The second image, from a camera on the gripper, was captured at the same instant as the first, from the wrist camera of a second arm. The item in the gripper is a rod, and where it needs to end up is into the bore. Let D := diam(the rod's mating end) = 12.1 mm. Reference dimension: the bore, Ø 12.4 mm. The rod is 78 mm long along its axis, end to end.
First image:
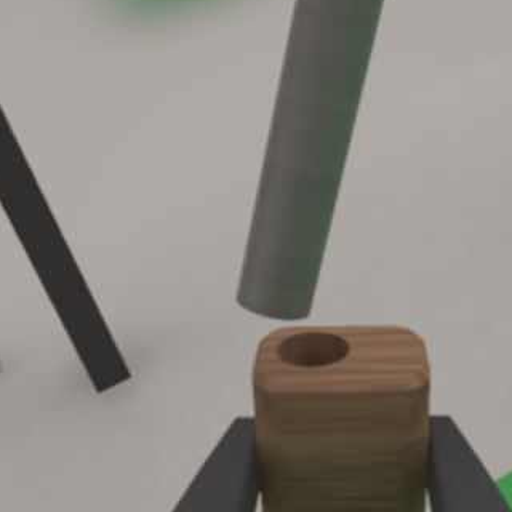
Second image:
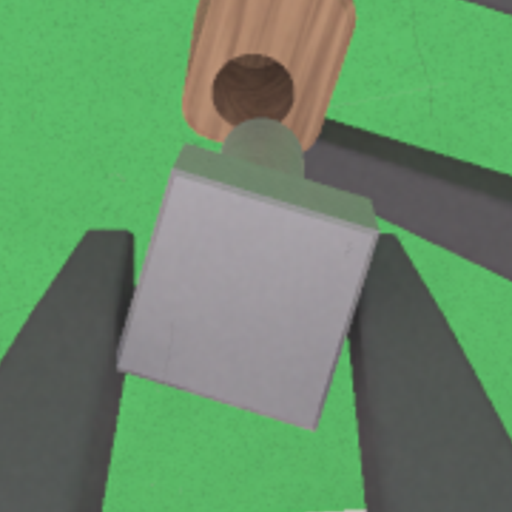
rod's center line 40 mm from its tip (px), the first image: (329, 46)
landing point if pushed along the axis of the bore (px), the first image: (276, 358)
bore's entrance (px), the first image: (312, 348)
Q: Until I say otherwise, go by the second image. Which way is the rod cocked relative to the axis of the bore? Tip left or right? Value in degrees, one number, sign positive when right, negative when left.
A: 1
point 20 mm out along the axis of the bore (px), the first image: (308, 235)
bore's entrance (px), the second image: (253, 92)
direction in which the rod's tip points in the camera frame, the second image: [0.06, -0.09, 0.99]
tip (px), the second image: (261, 159)
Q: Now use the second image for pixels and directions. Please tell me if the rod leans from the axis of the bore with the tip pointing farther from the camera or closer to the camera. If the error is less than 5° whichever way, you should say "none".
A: farther
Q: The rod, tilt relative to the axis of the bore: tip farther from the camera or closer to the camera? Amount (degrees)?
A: farther, 15°
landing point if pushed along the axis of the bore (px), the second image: (261, 133)
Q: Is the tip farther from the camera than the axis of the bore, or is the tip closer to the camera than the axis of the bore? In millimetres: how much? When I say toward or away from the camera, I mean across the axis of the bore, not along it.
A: farther, 6.5 mm
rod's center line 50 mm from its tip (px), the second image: (252, 234)
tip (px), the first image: (273, 305)
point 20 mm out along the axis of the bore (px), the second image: (251, 147)
